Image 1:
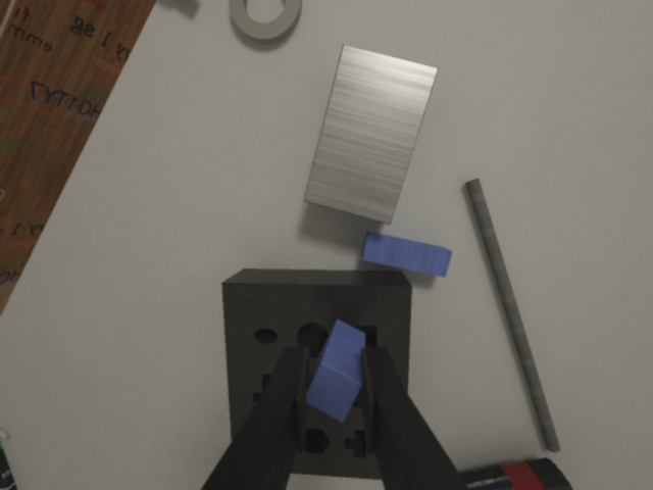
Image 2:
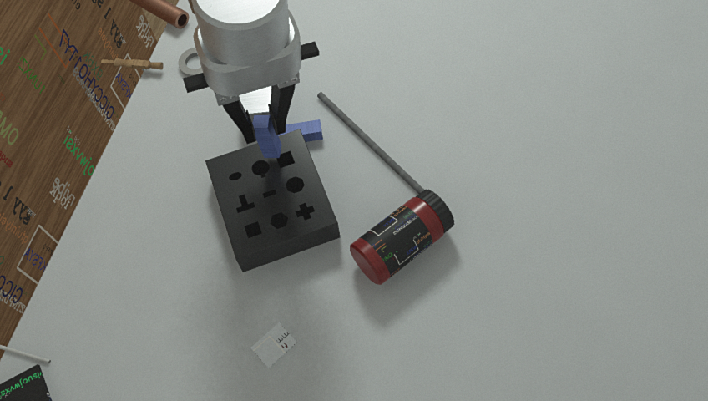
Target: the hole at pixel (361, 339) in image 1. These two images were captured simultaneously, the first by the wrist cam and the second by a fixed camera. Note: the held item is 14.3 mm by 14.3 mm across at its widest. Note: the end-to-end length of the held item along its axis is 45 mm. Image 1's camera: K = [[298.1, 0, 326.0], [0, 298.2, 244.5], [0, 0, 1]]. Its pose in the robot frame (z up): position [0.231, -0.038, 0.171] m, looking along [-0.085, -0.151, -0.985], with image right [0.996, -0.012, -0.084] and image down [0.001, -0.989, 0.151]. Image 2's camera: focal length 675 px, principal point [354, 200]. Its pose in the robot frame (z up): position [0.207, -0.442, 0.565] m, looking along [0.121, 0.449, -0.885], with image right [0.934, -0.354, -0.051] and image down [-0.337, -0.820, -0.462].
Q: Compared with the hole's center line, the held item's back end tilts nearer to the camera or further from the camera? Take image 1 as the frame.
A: Nearer

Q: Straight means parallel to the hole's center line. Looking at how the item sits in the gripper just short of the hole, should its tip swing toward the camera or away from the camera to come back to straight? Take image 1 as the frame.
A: Its tip should swing 5° toward the camera.

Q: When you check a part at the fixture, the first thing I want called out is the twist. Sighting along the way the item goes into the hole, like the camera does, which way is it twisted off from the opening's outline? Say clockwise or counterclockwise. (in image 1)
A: clockwise

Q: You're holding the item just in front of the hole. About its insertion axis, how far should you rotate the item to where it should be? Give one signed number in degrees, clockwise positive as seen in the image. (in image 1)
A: -25°

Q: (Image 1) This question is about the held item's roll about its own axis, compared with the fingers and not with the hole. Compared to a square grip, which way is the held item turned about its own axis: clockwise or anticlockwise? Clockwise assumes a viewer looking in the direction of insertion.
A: Clockwise

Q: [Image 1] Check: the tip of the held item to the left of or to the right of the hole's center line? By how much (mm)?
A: Left, 8.3 mm

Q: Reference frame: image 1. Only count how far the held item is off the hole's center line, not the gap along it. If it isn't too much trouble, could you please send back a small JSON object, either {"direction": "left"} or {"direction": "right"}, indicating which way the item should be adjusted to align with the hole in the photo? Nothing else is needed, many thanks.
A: {"direction": "right"}

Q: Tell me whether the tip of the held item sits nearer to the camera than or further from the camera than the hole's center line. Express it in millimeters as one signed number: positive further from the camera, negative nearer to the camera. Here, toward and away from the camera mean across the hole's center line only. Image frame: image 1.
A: -5.4

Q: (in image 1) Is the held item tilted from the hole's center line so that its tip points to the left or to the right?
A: Right

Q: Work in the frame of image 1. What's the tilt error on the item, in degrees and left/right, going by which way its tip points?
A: 3° right
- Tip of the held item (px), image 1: [344, 339]
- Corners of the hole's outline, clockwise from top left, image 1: [347, 325], [377, 326], [376, 353], [347, 352]
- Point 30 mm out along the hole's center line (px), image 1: [364, 374]
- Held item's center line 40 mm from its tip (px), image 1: [333, 385]
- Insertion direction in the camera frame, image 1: [0.08, -0.15, 0.98]
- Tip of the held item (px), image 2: [273, 151]
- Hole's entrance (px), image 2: [285, 159]
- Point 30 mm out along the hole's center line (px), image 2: [280, 141]
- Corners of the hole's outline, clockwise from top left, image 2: [275, 155], [290, 150], [295, 163], [280, 168]
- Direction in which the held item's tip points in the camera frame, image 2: [0.14, 0.52, 0.85]
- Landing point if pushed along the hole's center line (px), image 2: [275, 157]
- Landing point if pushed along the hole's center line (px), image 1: [345, 329]

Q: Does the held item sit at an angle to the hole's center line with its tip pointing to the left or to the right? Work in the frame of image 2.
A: Right

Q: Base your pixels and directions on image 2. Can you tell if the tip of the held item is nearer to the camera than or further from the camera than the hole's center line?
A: Further
